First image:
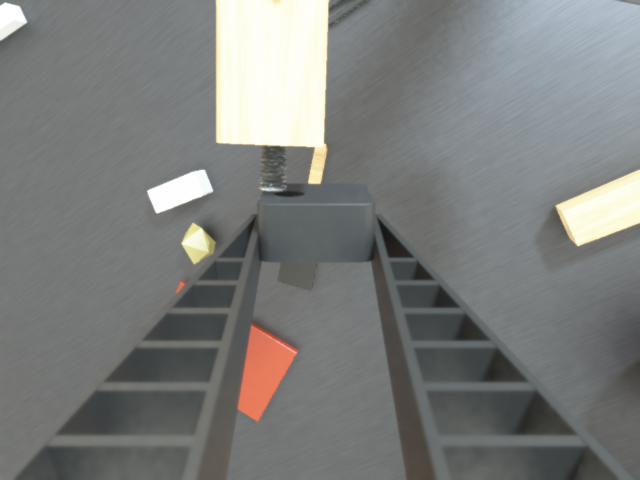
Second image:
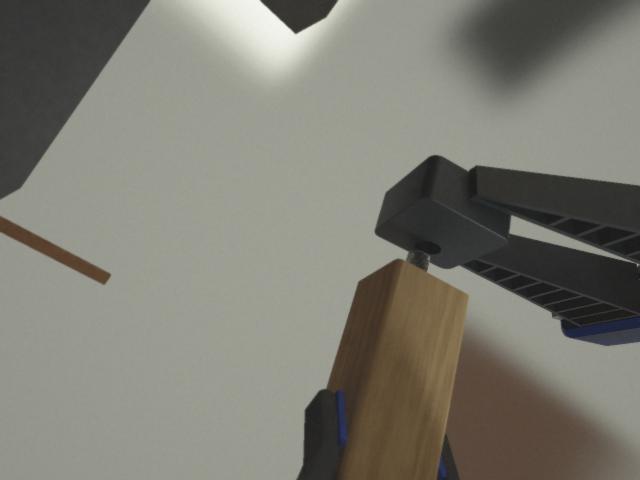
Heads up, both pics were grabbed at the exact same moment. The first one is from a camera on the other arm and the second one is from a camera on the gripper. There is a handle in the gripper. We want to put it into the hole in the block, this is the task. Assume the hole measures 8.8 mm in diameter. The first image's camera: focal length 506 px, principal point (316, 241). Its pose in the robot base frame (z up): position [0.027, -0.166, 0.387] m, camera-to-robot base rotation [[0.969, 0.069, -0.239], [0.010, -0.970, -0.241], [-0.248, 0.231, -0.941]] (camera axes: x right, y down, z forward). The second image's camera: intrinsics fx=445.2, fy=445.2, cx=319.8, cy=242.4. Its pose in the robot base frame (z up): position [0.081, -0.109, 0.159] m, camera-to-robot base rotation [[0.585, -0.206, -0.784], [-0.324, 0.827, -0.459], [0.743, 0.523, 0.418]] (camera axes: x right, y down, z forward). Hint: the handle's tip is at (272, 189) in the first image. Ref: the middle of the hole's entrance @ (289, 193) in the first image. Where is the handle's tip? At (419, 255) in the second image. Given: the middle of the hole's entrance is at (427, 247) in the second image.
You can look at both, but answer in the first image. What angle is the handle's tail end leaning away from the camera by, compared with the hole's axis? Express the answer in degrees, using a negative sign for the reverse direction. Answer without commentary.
2
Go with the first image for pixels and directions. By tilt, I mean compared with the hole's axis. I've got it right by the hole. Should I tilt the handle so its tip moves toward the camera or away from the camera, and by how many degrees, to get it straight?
Tip away from the camera, 2°
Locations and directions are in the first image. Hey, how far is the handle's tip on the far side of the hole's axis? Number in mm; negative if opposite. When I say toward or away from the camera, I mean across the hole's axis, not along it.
0.3
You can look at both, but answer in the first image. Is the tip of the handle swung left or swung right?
It's swung left.
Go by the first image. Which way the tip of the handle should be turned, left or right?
It should be turned to the right.
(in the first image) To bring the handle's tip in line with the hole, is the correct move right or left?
right
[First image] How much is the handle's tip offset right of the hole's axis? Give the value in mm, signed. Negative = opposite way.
-4.7
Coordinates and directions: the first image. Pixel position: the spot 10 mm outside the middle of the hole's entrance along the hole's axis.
(289, 158)
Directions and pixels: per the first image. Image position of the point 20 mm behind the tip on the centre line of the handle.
(274, 117)
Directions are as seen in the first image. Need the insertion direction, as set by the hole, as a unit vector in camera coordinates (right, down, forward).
[0.00, 0.96, 0.28]
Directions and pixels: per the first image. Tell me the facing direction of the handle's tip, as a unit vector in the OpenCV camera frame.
[-0.04, 0.97, 0.24]
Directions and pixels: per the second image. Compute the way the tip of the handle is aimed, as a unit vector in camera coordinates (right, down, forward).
[0.31, -0.82, 0.48]
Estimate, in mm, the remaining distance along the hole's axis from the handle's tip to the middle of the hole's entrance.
1.3 mm
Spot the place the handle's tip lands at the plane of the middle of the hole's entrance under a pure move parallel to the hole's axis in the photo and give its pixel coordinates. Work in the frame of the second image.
(419, 252)
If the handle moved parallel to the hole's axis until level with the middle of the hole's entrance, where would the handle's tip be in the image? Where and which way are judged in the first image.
(272, 193)
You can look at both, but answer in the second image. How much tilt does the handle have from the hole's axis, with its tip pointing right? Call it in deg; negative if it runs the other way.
1
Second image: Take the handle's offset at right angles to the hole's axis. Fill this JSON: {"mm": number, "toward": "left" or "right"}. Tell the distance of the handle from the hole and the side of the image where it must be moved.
{"mm": 2.3, "toward": "right"}
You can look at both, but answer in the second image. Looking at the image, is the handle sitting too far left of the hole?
Yes
